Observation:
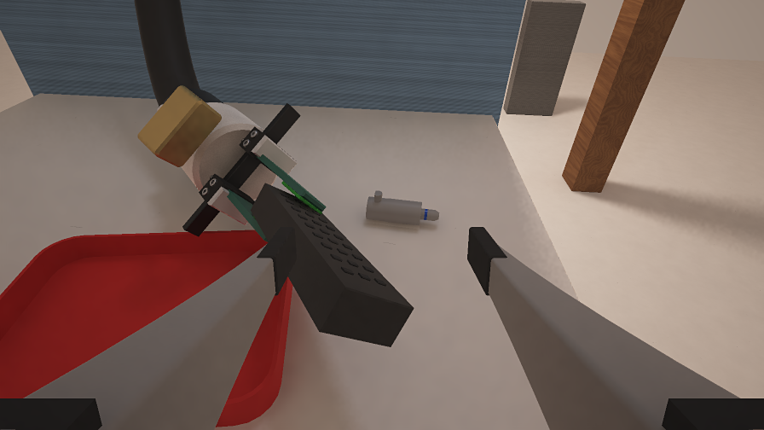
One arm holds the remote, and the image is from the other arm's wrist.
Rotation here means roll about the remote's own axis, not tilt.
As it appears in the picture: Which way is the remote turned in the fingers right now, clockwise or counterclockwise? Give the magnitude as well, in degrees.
13° counterclockwise
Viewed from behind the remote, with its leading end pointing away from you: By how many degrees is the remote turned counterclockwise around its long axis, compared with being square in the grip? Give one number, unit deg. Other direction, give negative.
-13
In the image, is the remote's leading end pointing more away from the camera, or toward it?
toward
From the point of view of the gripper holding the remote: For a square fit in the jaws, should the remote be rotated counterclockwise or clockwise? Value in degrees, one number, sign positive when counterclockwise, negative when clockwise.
13
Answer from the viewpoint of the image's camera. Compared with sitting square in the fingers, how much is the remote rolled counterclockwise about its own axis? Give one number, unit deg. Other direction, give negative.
13
